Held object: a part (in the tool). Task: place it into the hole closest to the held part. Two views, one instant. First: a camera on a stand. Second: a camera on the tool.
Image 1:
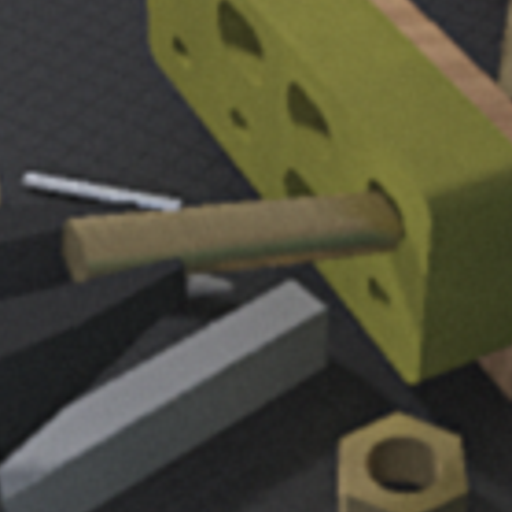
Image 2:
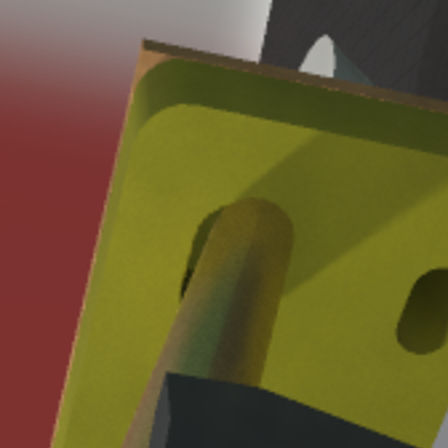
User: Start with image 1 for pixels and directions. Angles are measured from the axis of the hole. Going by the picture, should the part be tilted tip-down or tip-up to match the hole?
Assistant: tip-up
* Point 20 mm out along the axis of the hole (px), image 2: (237, 313)
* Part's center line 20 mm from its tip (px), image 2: (229, 308)
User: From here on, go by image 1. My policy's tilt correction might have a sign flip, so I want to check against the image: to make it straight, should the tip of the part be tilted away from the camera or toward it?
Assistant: The tip should be tilted toward the camera.
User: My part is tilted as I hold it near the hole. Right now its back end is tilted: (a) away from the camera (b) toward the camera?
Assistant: b
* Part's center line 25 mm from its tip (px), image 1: (314, 228)
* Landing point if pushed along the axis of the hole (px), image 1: (389, 219)
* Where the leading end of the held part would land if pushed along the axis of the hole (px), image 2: (243, 259)
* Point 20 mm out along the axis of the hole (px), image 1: (331, 227)
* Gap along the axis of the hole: 0.0020 m
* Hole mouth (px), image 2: (228, 270)
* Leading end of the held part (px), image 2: (244, 262)
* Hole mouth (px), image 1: (385, 210)
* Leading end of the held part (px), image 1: (383, 221)
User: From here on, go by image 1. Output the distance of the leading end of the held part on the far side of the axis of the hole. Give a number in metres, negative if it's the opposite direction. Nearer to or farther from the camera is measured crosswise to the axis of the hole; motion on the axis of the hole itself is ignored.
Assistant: -0.0005
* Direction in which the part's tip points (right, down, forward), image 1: [0.88, -0.03, 0.47]
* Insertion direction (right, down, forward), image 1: [0.87, -0.23, 0.43]
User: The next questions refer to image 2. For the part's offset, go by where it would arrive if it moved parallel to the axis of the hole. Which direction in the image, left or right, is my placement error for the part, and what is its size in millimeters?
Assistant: Right, 3.0 mm
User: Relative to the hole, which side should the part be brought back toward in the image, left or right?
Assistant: Left
